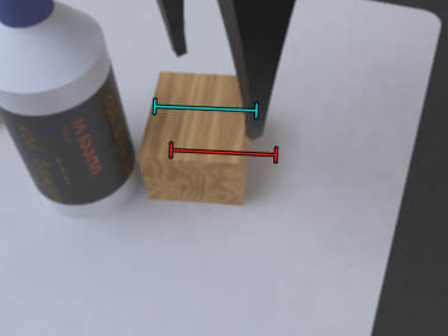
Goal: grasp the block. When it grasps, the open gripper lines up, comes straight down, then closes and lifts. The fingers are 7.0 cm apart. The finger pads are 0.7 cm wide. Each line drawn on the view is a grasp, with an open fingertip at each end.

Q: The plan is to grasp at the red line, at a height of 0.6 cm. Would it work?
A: No.
